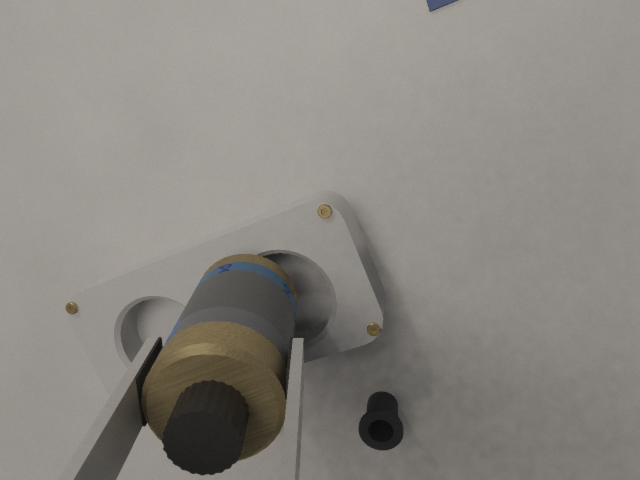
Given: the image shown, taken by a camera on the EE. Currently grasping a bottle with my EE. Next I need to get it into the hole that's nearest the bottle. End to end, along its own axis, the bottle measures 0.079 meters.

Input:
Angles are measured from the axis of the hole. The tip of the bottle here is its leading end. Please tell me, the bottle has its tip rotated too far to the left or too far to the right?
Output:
Too far to the left.
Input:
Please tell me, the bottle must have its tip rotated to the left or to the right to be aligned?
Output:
To the right.
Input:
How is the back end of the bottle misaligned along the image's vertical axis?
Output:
Tilted down
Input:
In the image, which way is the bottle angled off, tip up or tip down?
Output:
Tip up
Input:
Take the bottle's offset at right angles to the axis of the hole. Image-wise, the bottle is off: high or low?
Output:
High
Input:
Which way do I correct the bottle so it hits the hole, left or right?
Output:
right
